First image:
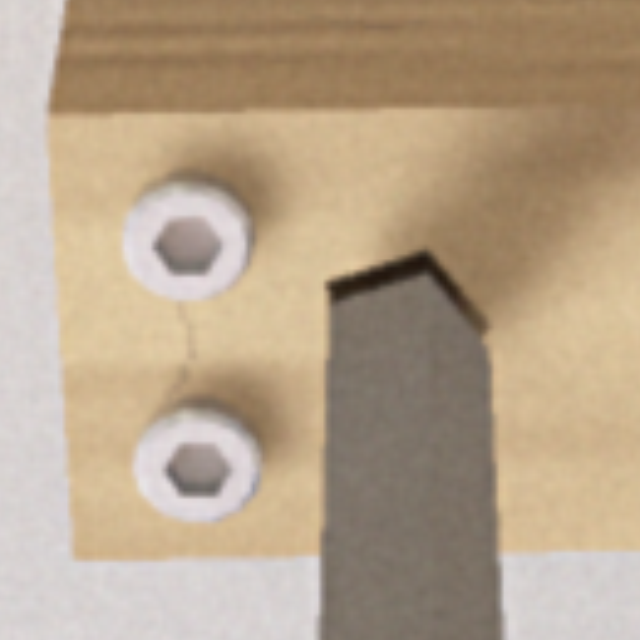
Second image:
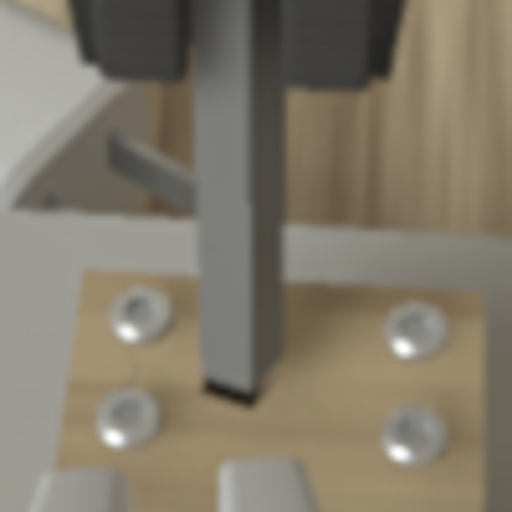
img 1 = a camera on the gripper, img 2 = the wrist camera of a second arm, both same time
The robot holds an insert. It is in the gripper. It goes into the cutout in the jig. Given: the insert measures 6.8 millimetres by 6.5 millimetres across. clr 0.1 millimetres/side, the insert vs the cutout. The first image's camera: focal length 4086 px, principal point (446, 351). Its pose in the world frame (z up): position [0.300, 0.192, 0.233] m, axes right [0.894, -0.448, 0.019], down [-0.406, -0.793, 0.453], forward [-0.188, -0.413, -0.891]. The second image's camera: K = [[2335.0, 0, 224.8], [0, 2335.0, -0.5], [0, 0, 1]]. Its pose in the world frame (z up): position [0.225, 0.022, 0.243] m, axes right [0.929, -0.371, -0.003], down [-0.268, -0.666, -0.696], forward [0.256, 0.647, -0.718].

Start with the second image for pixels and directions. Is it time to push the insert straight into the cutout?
Yes. It's lined up and straight, so push it straight in.
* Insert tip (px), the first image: (401, 346)
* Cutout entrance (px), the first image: (401, 327)
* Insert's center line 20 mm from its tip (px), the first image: (402, 600)
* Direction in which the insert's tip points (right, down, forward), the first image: [-0.01, -0.46, 0.89]
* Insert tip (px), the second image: (239, 359)
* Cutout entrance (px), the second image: (239, 373)
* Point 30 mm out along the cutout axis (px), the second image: (239, 132)
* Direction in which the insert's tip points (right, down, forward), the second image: [0.01, 0.69, 0.72]
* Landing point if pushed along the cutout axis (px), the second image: (239, 372)
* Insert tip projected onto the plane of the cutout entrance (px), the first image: (400, 325)
